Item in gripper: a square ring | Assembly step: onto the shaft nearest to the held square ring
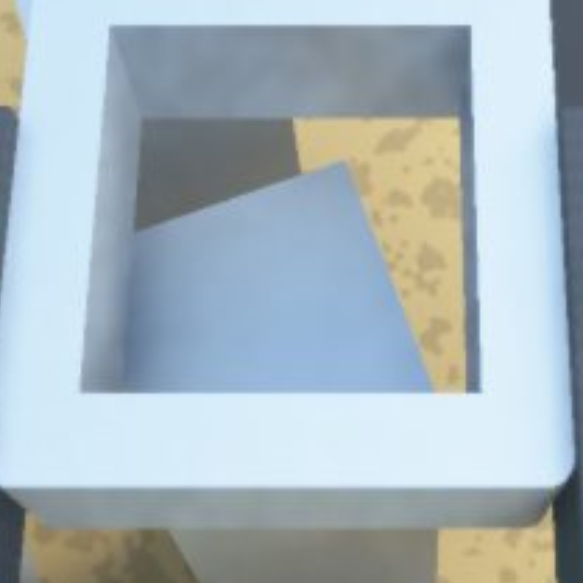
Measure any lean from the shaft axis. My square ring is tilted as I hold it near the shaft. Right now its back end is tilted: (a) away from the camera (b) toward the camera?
b
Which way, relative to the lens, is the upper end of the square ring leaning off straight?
Toward the lens
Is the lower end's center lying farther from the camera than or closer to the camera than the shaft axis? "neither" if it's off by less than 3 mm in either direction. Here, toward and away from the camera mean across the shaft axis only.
neither
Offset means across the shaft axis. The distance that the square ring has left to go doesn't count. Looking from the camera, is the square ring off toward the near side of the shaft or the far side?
Far side
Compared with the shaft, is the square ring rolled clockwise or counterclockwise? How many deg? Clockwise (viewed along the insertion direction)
clockwise, 20 degrees
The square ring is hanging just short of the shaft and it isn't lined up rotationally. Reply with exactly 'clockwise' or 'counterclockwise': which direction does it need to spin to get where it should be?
counterclockwise
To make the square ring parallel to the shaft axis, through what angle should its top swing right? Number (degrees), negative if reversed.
0
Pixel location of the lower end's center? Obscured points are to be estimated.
(296,275)
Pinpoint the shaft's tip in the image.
(259,328)
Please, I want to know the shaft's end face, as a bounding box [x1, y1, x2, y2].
[86, 159, 443, 519]
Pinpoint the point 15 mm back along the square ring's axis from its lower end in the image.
(286,202)
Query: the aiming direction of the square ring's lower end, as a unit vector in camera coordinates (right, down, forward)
[0.00, 0.48, 0.88]
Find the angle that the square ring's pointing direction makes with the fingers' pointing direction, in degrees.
90 degrees
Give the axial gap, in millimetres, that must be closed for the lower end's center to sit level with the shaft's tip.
3 mm
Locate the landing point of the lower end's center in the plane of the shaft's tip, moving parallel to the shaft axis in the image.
(299,290)
